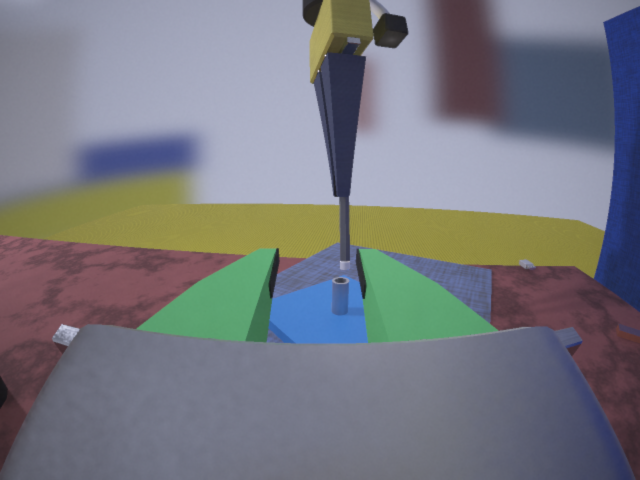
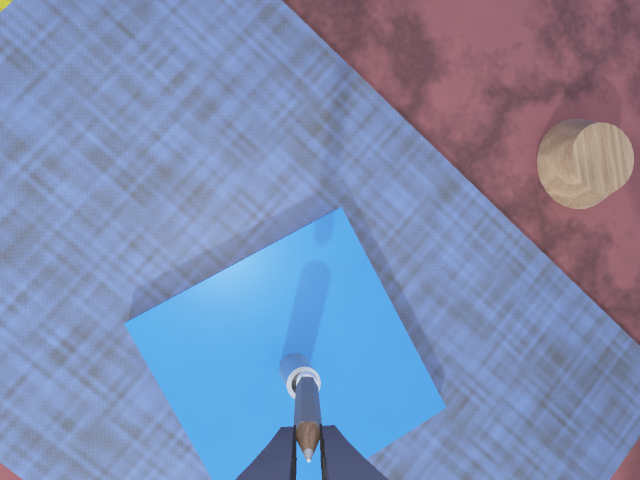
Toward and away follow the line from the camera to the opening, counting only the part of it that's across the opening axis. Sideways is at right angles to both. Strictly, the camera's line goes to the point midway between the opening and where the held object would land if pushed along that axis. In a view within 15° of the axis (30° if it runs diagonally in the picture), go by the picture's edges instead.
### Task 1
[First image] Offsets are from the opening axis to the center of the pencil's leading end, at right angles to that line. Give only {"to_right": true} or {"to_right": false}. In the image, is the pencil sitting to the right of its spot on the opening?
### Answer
{"to_right": true}
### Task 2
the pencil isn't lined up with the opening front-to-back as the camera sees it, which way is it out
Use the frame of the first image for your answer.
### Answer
back, away from the camera
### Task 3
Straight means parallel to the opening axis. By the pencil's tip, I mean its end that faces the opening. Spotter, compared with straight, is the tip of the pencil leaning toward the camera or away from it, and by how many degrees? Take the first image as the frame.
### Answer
Toward the camera, 8.5°
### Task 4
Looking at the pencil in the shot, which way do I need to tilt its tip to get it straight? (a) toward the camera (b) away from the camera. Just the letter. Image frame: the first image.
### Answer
b
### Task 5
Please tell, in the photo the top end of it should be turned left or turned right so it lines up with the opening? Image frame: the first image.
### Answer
right
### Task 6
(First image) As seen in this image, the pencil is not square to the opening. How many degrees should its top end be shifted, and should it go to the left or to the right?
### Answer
2.0 degrees, to the right
